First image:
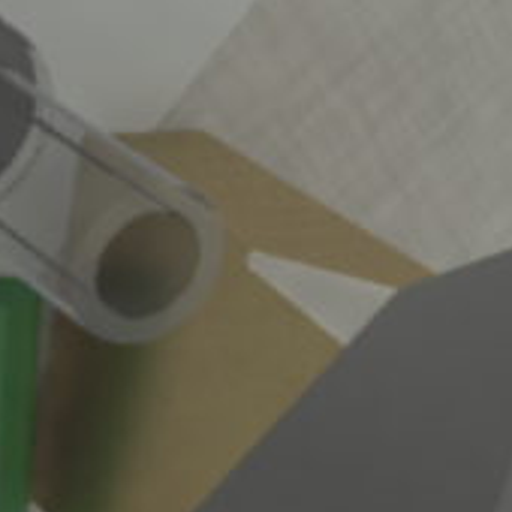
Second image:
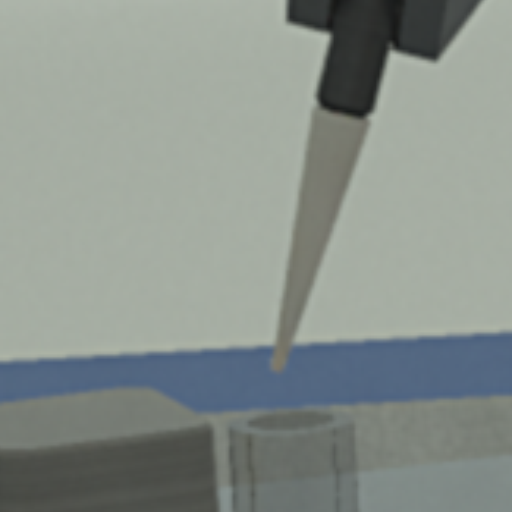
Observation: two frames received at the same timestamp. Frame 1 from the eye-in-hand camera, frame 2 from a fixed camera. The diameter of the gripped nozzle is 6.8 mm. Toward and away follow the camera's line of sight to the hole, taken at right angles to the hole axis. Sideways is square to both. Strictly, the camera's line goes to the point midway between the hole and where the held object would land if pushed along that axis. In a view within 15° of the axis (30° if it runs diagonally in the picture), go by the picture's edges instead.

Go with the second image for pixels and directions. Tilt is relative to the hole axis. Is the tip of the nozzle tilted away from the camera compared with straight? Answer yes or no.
no
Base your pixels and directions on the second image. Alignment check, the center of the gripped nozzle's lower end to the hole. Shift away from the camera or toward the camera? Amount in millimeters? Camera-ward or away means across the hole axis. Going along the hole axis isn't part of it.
away, 5.8 mm
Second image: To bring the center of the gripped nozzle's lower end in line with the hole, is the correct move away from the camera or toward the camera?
away
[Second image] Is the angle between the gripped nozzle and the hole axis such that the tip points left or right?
left
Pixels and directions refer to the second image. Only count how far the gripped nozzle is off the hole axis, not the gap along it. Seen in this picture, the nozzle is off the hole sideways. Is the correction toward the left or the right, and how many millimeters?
Toward the right, 1.3 mm
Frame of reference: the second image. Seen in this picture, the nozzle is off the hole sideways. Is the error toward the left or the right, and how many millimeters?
Toward the left, 1.3 mm
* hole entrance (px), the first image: (149, 265)
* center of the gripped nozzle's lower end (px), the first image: (253, 259)
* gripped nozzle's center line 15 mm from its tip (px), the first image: (330, 299)
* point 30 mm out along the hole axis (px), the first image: (366, 419)
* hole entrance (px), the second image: (290, 420)
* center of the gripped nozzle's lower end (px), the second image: (276, 370)
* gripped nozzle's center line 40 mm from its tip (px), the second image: (364, 26)
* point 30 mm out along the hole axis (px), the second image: (275, 163)
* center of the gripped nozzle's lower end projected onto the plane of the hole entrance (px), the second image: (280, 432)
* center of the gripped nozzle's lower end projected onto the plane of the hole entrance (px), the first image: (205, 227)
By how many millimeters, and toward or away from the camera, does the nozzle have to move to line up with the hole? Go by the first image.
2.6 mm toward the camera.
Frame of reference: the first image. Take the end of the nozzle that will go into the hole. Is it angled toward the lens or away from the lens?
Away from the lens
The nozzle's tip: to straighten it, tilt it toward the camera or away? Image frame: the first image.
Toward, by 17°.
